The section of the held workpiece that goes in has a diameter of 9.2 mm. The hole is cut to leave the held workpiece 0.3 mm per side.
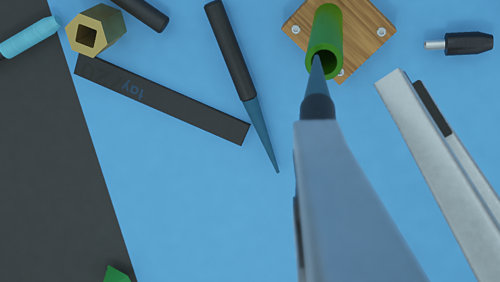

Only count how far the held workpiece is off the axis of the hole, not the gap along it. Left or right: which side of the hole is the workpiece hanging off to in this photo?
left

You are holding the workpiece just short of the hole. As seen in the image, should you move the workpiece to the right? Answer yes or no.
Yes

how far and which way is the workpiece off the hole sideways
3.0 mm left

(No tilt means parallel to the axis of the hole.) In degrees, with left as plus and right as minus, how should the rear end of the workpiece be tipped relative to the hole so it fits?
+3°

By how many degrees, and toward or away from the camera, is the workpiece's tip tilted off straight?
2 degrees, toward the camera.

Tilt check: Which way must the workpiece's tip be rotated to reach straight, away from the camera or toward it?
The tip must be rotated 2° away from the camera.

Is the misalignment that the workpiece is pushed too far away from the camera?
No
